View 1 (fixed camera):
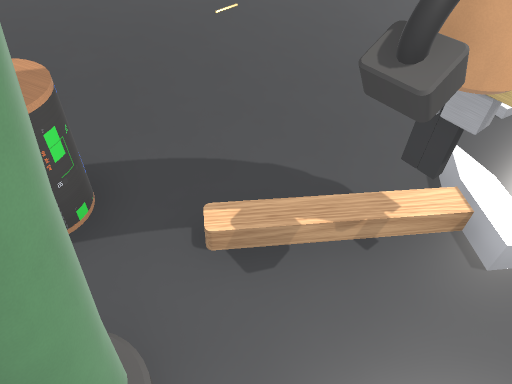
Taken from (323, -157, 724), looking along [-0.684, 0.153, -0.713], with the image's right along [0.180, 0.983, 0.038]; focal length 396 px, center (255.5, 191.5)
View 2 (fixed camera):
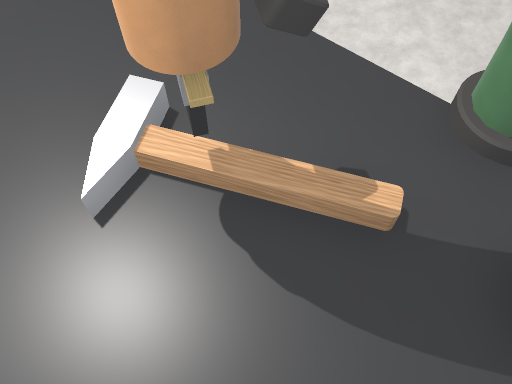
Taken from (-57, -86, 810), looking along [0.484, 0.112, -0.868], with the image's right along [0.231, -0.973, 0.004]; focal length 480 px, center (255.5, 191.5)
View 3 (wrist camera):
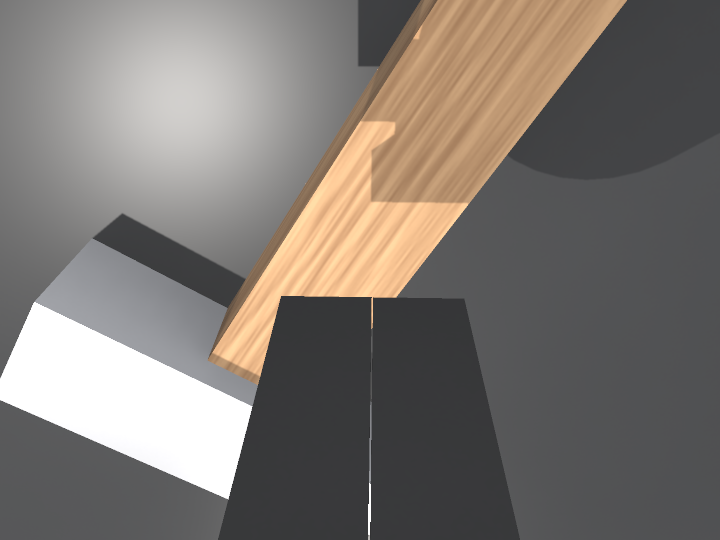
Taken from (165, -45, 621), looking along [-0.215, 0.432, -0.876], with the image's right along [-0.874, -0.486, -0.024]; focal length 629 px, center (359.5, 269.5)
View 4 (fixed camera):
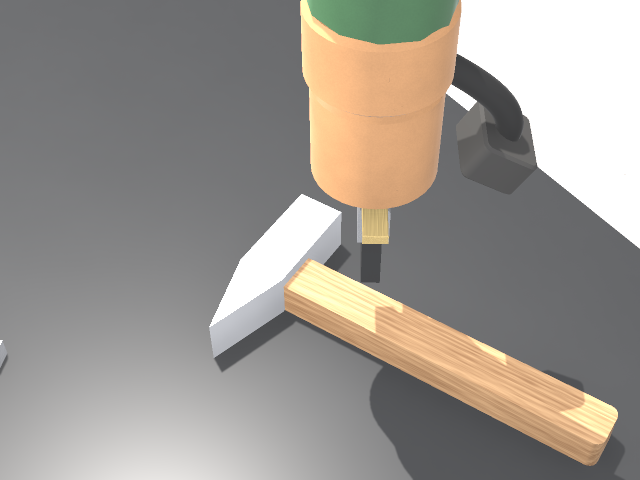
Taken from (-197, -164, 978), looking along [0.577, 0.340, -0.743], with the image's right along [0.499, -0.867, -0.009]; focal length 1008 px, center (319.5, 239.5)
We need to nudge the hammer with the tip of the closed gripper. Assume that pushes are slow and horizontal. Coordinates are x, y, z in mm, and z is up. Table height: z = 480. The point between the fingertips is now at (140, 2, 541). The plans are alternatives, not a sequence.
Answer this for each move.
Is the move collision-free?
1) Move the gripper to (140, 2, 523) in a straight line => Yes.
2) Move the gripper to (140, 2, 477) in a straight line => No.
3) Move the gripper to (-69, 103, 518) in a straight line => Yes.
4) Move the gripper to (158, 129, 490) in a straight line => No.
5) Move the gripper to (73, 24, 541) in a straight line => Yes.
